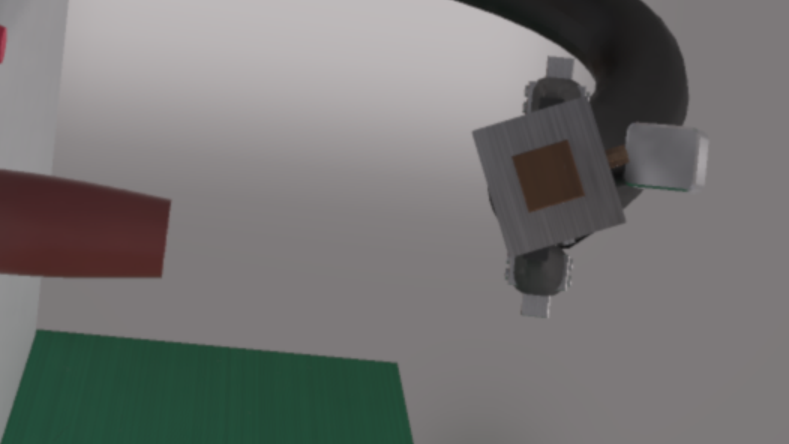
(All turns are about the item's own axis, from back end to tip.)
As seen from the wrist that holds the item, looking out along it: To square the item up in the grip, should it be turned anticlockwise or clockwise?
Anticlockwise

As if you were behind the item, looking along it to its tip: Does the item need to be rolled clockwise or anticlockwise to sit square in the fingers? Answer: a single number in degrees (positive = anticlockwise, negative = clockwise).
23

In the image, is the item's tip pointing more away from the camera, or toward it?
Toward
